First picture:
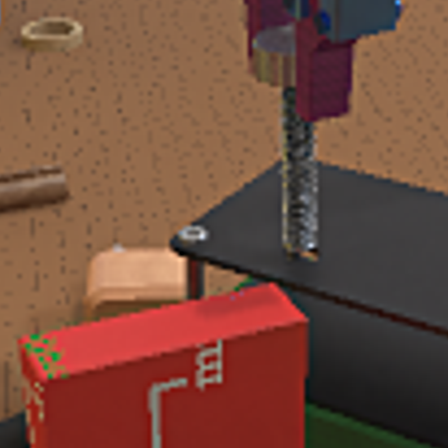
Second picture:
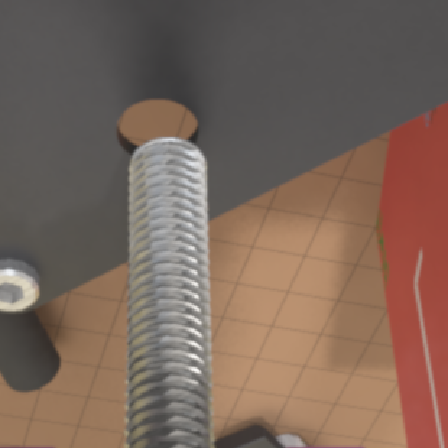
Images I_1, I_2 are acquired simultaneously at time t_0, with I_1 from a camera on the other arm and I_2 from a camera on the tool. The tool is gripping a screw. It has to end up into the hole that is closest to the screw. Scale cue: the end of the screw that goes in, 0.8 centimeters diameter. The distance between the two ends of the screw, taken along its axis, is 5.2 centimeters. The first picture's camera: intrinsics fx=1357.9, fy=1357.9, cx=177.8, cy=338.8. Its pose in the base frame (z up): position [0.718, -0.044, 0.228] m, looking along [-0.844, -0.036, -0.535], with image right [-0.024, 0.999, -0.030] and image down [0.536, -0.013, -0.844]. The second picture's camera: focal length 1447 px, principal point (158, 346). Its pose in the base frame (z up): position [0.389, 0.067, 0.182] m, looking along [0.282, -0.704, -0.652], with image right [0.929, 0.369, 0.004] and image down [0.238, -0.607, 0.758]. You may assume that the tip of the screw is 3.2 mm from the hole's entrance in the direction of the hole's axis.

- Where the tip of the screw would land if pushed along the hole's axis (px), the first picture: (299, 255)
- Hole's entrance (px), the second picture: (157, 131)
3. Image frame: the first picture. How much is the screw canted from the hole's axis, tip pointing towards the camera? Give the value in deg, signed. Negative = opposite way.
-0.6
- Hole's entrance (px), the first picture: (302, 252)
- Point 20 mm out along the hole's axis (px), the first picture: (304, 178)
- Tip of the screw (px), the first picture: (299, 244)
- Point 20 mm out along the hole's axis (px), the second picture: (158, 271)
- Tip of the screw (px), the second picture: (168, 162)
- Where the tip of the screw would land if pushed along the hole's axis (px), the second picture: (167, 142)
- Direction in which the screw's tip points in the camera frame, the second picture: [0.00, -0.78, 0.63]
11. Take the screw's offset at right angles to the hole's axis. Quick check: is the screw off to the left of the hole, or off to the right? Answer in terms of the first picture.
It's off to the left.
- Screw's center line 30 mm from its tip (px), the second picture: (169, 397)
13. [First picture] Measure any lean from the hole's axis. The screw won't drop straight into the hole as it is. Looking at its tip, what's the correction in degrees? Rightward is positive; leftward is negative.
-1.8°
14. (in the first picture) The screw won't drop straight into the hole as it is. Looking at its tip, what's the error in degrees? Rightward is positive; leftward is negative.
+1.8°
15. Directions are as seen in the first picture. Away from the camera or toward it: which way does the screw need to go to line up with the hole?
away
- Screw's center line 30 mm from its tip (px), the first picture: (297, 130)
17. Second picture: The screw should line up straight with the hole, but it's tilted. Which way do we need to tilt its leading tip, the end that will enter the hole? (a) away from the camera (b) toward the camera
a
